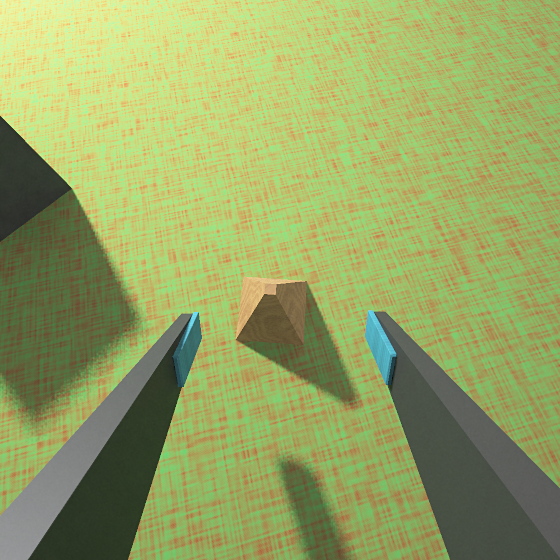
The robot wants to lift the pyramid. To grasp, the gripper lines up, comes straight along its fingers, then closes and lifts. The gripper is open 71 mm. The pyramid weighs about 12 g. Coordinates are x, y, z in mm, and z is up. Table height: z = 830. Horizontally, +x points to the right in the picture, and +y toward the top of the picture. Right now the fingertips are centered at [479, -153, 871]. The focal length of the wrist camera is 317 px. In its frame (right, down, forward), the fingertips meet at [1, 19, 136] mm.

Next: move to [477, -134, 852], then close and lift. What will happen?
It's held firmly, and lifts cleanly.
